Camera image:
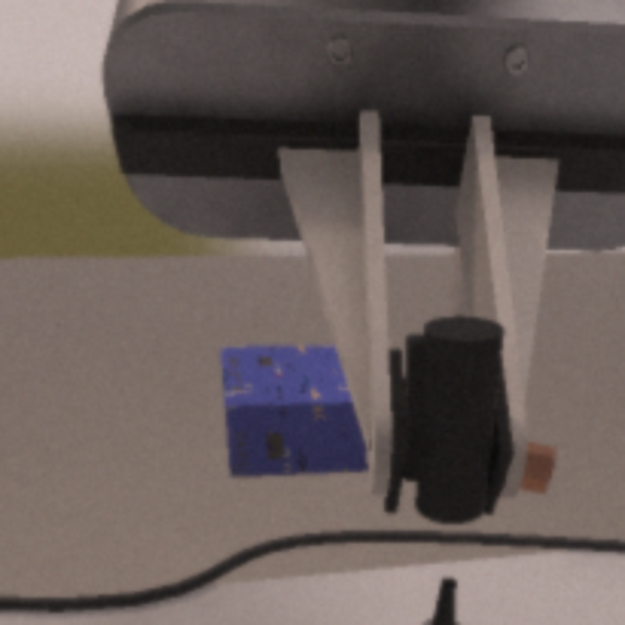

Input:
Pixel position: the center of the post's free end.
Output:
(449, 581)

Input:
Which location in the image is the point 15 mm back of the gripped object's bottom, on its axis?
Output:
(456, 422)

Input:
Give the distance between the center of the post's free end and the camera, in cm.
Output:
12.9 cm

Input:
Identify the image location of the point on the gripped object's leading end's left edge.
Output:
(415, 505)

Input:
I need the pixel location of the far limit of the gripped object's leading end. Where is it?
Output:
(452, 491)

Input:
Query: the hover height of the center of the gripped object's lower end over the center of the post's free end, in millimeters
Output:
10.1

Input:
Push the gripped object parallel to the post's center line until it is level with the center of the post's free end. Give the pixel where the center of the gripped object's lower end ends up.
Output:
(443, 558)

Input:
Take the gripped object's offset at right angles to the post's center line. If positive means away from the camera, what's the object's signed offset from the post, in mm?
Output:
+6.7 mm

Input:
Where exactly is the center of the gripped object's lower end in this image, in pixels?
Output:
(449, 507)

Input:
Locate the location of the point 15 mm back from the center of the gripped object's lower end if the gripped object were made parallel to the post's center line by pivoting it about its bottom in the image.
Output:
(460, 423)
